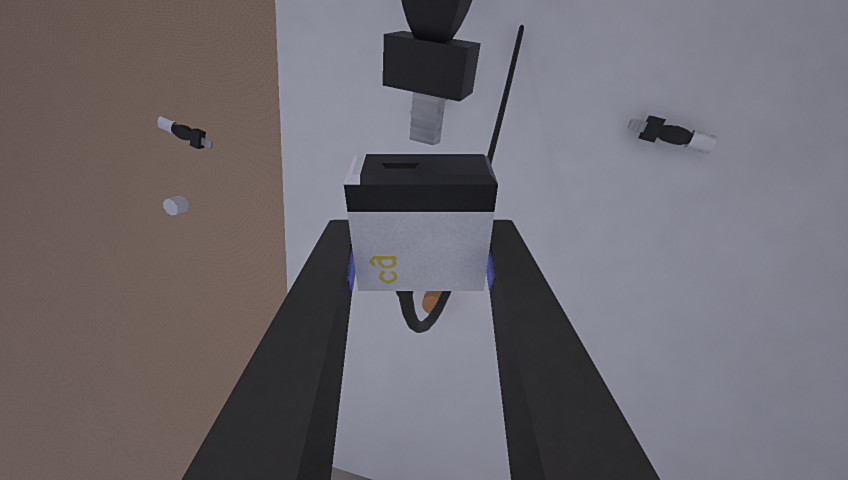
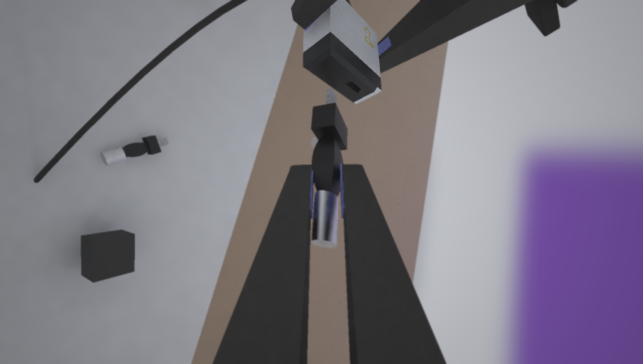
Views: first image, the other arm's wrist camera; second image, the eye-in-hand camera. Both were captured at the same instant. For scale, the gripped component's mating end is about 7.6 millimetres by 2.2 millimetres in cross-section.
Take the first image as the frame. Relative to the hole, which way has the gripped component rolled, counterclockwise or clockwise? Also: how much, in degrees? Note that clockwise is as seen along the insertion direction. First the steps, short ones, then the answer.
Across its leading end, its midline runs from [408, 137] to [437, 144]
Matched to the hole, that would run from [407, 139] to [438, 142]
So it's rolled about 24° clockwise
Answer: Clockwise, 24°
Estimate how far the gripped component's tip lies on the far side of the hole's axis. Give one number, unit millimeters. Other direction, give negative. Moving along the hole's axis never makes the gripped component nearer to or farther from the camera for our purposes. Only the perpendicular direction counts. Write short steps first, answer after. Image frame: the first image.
The first image: leading end at [423, 141], hole at [400, 165]
The second image: leading end at [332, 94], hole at [353, 87]
Let g be the gap along the axis, d the offset away from the first image's camera, and s the offset to the right in the first image
s ≈ 5.2 mm
In the first image it looks 5.4 mm out along the axis: 0.91 g + 0.41 d - 0.01 s = 5.4
In the second image it looks -8.7 mm across the axis (right is positive): -0.8 d - 0.59 s = -8.7
Solving: g = 2.8 mm, d = 7.0 mm
Answer: 7.0
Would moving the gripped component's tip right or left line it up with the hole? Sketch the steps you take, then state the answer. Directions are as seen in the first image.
Leading end at [423, 141], hole at [400, 165]
Gap along the axis ≈ 2.8 mm
Pushed straight in, it lands at [422, 152]
Its miss has a component of 22.9 px right
Scale that way ≈ 4.4 px/mm
Offset = 22.9 / 4.4 = 5.2 mm
Answer: Left
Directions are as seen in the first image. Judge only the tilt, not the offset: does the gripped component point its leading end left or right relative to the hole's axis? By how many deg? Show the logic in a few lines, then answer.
Leading end at [423, 141]
20 mm back along its center line: [432, 44]
If it were straight, that would be at [423, 43]
The difference has a component of 9.0 px right
At about 5.03 px/mm, that's 9.0 / 5.03 = 1.8 mm
Its tail end leans asin(1.8 / 20) = 5° that way, so its leading end points left
Answer: Left, 5°
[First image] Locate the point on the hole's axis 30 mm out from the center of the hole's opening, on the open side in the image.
[394, 3]
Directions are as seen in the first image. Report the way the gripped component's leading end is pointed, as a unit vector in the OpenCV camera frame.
[-0.09, 0.81, 0.58]
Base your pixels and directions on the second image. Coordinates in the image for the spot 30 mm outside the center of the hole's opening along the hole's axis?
[357, 155]
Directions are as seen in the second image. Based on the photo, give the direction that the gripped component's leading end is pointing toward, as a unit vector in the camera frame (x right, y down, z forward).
[0.06, -0.92, 0.39]
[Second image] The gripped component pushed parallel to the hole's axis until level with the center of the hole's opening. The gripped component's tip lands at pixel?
[332, 89]
